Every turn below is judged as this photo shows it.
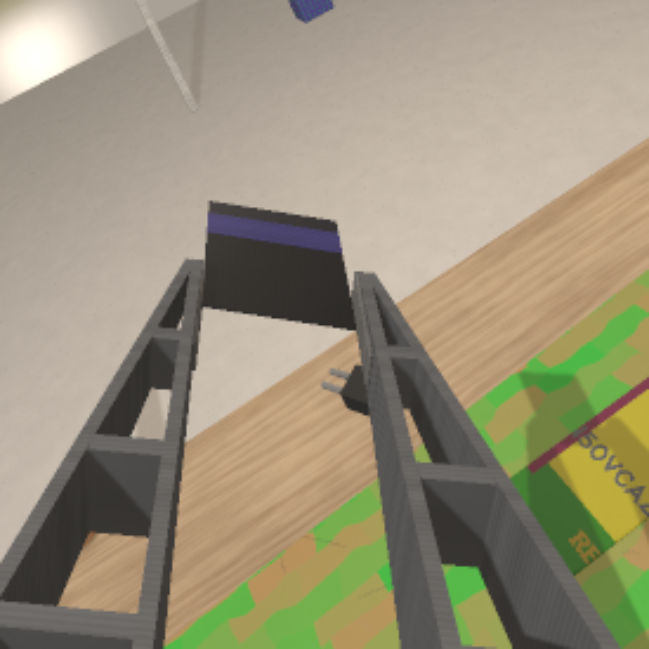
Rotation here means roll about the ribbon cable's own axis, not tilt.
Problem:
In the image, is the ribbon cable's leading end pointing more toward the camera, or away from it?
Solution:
away

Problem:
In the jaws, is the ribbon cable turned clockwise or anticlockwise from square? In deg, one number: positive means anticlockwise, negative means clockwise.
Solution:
-7
